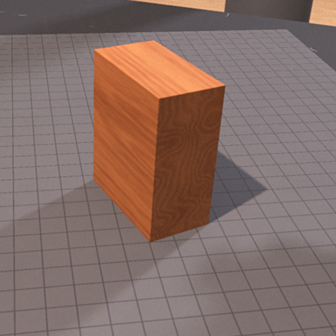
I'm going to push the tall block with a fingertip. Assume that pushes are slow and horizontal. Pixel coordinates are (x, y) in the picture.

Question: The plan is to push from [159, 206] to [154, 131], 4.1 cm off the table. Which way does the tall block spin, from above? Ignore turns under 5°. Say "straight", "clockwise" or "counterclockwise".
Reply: straight
